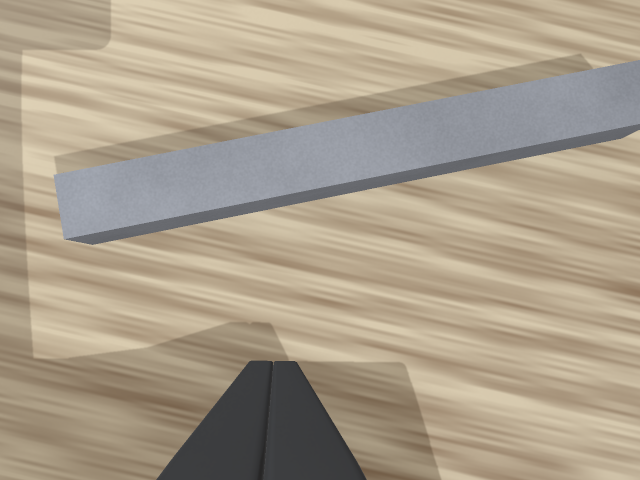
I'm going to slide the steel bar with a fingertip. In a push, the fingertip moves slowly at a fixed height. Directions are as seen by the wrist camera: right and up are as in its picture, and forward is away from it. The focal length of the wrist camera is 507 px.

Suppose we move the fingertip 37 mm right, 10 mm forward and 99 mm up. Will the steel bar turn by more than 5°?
Yes

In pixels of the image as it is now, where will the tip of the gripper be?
[405, 16]

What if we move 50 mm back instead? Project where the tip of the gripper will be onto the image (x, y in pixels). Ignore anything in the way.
[246, 448]

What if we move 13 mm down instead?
[273, 421]
